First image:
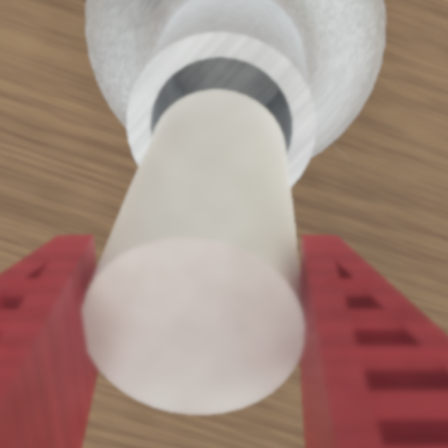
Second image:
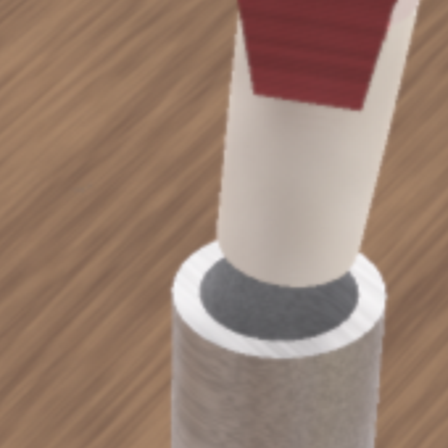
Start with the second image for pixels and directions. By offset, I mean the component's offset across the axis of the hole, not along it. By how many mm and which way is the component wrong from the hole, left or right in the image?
0.8 mm right

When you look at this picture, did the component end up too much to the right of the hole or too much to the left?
right

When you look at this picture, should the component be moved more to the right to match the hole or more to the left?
left

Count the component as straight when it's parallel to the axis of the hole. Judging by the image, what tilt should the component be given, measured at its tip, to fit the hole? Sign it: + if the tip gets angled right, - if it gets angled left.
5.5°

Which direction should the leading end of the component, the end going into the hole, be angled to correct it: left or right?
right

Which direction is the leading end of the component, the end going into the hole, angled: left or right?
left

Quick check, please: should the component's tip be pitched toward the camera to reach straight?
Yes

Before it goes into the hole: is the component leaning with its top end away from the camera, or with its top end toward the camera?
toward
